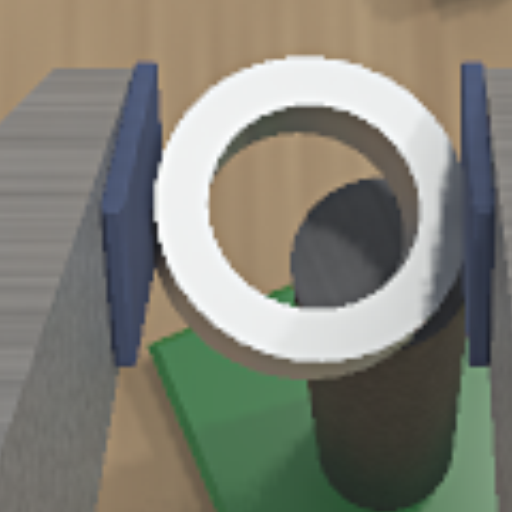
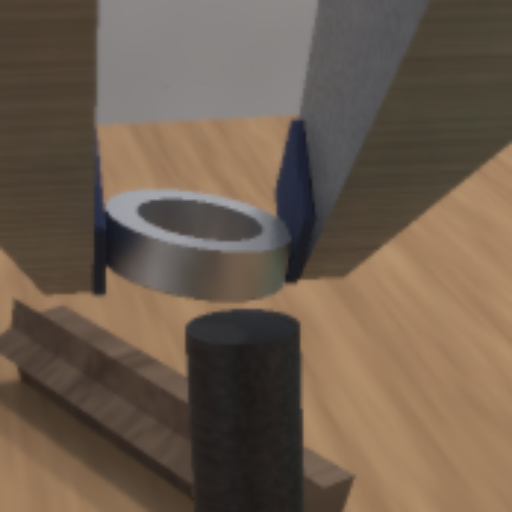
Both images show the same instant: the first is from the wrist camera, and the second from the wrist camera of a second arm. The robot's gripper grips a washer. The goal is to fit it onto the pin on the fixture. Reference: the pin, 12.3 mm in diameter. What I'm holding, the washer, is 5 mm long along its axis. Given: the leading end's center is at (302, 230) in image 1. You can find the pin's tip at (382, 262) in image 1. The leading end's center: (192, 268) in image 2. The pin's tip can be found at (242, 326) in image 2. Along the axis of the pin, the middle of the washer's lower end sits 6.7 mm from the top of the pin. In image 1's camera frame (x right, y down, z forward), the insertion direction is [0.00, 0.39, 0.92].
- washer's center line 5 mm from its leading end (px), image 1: (313, 207)
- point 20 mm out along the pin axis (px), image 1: (379, 147)
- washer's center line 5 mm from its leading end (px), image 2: (199, 223)
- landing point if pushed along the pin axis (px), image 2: (195, 330)
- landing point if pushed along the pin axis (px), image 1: (306, 265)

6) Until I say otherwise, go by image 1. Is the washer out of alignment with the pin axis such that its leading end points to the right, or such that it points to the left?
left

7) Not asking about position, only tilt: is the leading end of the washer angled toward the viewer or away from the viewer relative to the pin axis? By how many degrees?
4° away

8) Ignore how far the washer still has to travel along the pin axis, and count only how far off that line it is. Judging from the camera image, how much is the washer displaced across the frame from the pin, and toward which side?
5.0 mm toward the left

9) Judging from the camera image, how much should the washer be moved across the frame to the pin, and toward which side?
5.0 mm toward the right
